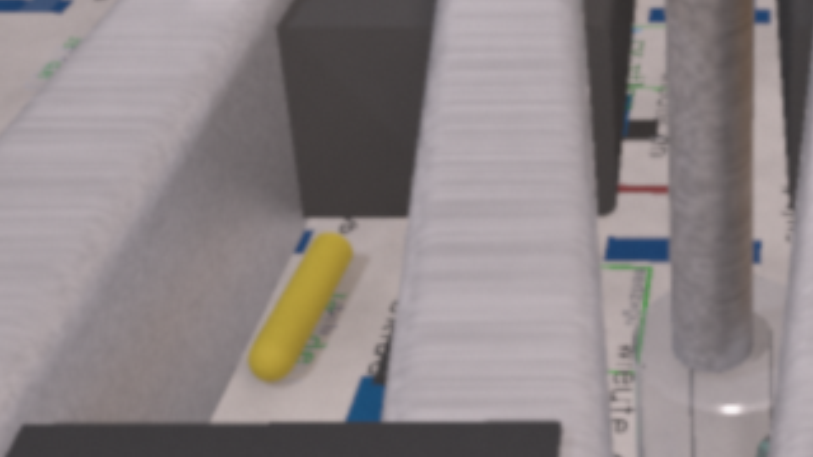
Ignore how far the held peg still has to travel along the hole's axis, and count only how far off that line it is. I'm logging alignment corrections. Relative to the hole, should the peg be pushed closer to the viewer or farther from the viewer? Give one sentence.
It should be pushed farther from the viewer.
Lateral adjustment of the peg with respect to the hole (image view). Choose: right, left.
Right
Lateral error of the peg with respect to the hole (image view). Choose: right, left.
Left
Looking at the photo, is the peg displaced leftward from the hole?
Yes
